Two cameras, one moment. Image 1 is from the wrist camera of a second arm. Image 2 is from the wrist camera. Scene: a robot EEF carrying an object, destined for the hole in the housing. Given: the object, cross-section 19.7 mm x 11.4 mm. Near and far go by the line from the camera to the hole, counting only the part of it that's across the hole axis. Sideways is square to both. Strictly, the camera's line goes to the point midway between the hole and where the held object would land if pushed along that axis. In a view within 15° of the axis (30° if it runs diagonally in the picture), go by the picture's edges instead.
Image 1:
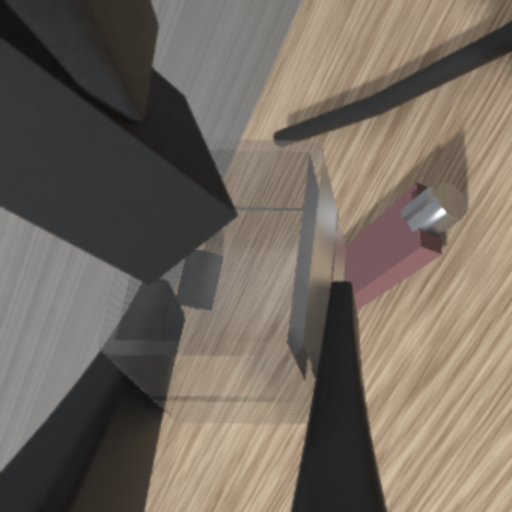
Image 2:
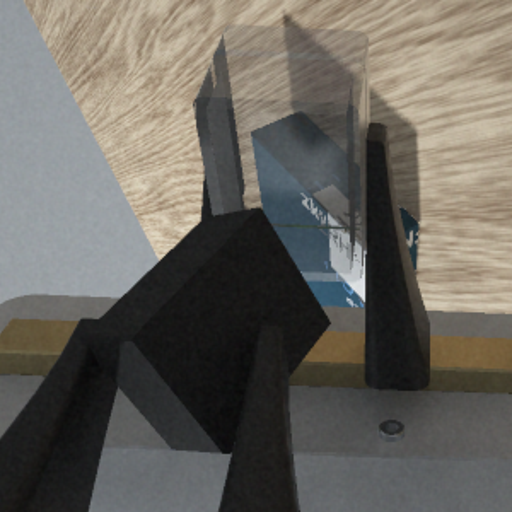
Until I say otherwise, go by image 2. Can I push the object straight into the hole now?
Not yet. Swing the object's rear end 23 deg right and 11 deg closer to the camera, pivoting on its leading end. Turn it 28 deg clockwise, as seen from its rear end. Shift the object 3 mm closer to the camera. Then slide it straight in.

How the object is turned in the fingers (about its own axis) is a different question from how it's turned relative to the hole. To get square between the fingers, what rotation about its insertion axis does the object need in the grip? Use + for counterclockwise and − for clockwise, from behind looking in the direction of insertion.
-29°

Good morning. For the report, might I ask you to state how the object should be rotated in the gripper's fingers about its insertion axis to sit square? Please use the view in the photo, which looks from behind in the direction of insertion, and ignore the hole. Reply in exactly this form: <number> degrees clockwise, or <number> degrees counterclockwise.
29 degrees clockwise

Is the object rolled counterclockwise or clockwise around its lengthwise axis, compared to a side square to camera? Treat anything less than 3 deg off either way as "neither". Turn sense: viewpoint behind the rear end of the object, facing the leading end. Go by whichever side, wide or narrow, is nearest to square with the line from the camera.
Clockwise

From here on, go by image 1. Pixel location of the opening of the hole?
x=219, y=239

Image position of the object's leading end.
x=171, y=188

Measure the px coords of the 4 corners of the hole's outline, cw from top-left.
x=159, y=148, x=309, y=152, x=286, y=342, x=114, y=340

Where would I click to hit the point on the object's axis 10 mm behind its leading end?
x=88, y=129

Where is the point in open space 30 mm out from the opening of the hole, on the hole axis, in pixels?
x=113, y=34

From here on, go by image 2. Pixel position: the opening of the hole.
x=285, y=198

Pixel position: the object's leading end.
x=271, y=269

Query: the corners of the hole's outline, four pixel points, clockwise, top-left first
x=206, y=109, x=346, y=115, x=351, y=273, x=233, y=268

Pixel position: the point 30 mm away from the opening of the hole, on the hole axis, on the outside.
x=254, y=334

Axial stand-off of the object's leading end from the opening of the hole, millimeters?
13 mm

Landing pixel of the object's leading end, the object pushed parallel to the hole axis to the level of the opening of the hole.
x=283, y=214

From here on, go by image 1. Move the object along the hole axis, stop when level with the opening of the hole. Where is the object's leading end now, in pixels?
x=211, y=259

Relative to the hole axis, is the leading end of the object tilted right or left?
Right

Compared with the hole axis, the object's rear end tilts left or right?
Left
